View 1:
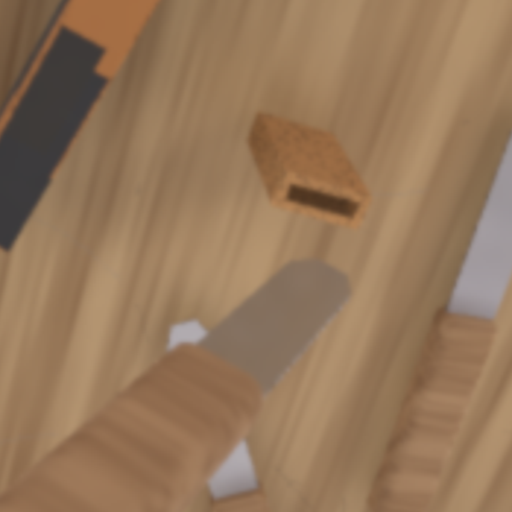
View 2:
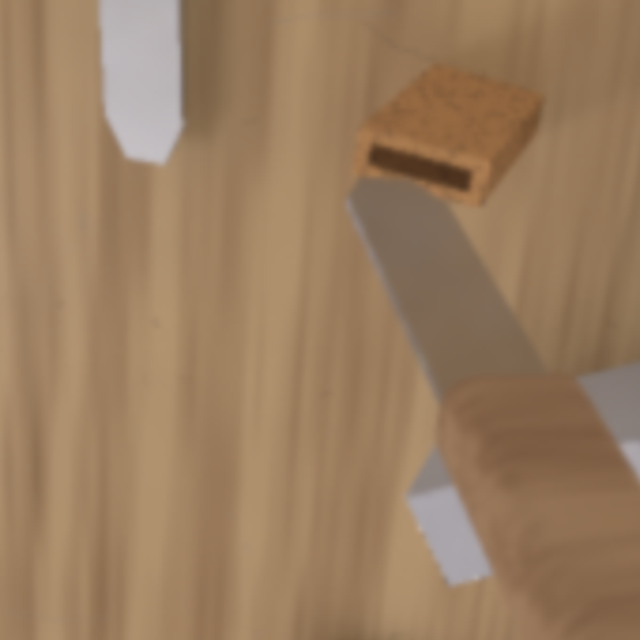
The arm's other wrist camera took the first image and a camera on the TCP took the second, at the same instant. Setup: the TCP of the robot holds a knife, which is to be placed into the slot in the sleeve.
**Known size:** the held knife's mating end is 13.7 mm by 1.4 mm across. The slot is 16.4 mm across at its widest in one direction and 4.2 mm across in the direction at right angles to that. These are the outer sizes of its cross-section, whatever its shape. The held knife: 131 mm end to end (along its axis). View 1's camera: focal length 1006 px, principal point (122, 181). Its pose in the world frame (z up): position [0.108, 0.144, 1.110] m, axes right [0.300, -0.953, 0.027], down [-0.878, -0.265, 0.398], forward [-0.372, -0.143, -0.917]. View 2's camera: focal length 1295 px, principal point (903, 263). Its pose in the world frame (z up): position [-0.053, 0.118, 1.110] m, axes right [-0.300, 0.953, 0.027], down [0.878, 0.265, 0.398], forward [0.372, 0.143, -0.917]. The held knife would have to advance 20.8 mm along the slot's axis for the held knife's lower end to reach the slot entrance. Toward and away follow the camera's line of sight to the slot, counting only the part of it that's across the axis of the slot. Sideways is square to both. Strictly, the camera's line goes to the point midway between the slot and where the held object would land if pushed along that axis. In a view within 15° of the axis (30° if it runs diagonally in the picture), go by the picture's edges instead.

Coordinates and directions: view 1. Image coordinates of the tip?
(331, 267)

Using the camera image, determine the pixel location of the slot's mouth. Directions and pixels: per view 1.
(322, 201)

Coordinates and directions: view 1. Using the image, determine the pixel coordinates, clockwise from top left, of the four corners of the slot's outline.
(291, 183), (360, 202), (352, 219), (284, 199)

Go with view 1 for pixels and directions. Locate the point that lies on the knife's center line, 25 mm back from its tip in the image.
(291, 307)

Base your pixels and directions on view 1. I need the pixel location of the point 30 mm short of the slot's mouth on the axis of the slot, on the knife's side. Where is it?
(354, 265)

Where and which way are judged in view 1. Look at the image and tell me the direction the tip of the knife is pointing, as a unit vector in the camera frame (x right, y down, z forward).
[0.47, -0.22, 0.86]

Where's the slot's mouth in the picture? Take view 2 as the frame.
(420, 168)

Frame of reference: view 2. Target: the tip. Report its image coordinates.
(384, 180)

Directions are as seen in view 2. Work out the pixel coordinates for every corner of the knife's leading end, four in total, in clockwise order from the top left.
(360, 176), (409, 179), (408, 183), (359, 180)

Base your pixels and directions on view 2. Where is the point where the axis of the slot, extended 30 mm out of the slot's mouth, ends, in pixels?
(353, 238)

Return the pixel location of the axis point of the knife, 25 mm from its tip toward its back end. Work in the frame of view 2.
(427, 259)

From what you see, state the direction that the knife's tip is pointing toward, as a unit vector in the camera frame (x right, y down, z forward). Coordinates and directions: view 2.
[-0.51, -0.47, 0.72]

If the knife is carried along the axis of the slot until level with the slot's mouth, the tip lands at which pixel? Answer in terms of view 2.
(428, 136)

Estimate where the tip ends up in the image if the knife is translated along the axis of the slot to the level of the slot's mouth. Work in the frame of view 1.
(310, 223)

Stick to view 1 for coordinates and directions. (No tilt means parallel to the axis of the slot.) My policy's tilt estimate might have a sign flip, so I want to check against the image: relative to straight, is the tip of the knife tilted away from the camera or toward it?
The tip is tilted away from the camera.

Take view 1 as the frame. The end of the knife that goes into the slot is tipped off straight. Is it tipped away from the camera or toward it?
away

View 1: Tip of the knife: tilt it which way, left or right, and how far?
22° to the left

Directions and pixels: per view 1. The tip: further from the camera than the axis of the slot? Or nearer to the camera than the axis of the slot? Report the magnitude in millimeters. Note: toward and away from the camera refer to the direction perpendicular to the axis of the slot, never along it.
3.8 mm further

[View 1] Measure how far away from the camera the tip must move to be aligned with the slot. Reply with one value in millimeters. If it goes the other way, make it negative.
-3.8

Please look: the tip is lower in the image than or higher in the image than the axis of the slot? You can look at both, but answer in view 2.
Higher

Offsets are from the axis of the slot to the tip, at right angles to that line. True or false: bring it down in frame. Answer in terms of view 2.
True
